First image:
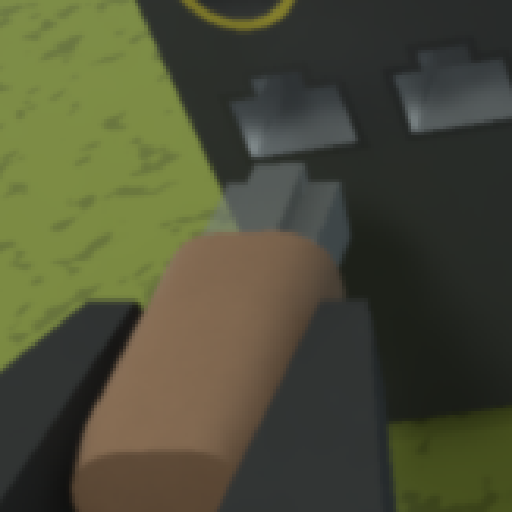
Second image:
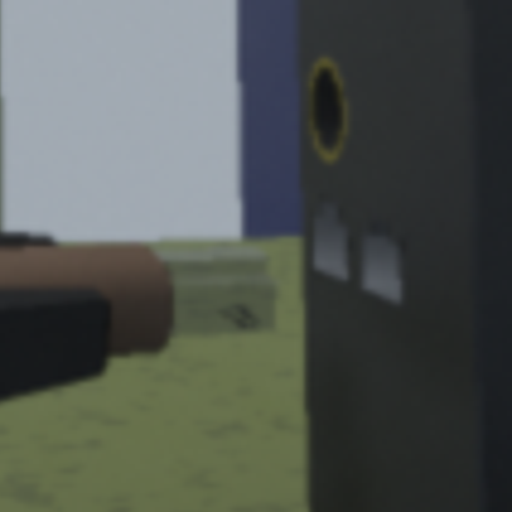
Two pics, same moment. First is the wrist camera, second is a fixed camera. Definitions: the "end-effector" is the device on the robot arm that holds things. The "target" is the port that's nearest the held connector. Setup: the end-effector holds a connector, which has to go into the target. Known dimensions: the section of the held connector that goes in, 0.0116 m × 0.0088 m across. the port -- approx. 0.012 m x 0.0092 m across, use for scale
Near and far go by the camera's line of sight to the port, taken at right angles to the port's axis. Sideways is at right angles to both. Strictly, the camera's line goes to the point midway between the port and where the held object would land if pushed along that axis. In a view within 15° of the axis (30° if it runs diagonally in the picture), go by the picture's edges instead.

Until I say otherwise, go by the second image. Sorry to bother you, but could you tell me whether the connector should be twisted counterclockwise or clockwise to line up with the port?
Counterclockwise
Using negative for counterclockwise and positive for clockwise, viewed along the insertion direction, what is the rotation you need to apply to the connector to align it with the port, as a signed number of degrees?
-10°
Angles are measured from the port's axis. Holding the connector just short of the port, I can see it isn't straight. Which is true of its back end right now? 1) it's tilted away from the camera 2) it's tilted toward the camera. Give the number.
2
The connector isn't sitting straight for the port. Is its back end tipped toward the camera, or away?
Toward
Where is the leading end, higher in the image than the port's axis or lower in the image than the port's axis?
Lower
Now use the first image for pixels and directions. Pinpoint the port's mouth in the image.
[293, 121]
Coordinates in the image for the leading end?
[290, 209]
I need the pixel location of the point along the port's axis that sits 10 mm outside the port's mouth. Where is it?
[270, 168]
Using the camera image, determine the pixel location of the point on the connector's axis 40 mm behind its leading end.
[195, 433]
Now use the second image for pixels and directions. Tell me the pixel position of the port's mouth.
[330, 247]
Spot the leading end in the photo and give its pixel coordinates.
[259, 292]
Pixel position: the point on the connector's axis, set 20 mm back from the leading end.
[116, 299]
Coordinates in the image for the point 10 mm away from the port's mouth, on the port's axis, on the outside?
[258, 253]
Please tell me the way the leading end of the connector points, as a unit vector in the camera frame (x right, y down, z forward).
[0.92, 0.04, 0.39]
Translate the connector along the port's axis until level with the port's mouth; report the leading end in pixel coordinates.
[331, 286]
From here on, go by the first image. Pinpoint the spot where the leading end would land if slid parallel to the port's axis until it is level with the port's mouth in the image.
[312, 160]
